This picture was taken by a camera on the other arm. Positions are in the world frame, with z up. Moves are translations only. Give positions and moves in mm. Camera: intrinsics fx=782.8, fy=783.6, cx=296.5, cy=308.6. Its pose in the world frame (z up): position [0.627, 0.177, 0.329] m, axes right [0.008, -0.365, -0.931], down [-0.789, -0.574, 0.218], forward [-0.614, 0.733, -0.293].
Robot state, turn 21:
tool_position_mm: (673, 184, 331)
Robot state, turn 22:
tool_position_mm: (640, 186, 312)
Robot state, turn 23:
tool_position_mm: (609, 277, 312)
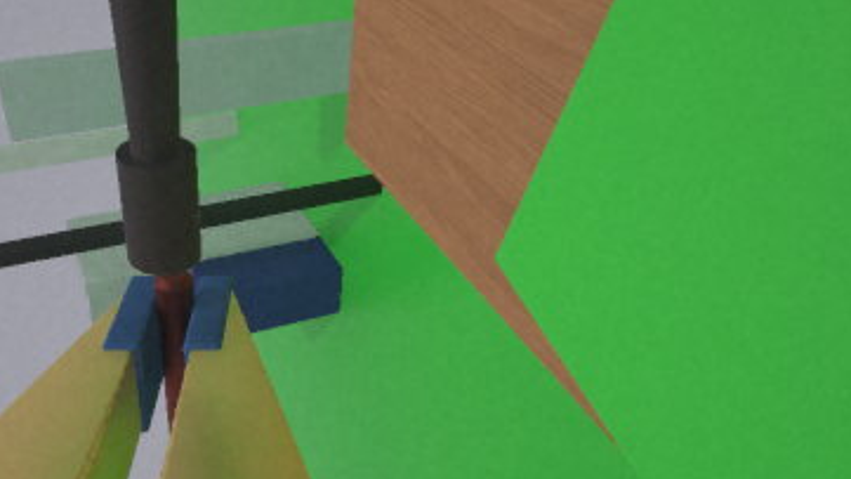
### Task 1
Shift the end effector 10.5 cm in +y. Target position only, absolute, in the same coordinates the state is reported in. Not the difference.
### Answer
(609, 382, 312)

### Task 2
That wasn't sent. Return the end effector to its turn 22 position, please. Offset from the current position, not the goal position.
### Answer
(31, -91, 0)
